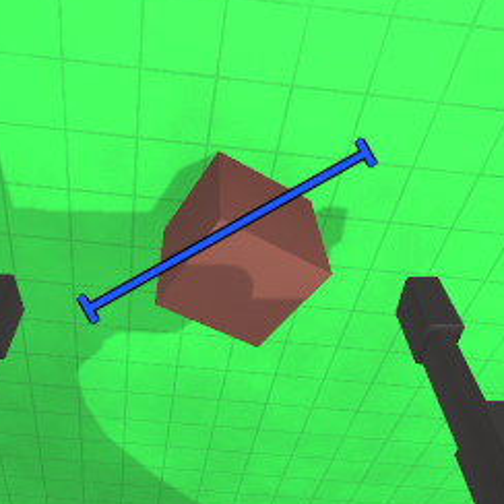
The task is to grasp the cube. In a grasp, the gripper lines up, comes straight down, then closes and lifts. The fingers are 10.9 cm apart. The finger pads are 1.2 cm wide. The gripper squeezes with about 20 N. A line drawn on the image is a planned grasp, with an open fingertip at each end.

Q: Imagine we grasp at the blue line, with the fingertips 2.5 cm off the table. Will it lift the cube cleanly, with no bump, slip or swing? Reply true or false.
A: true
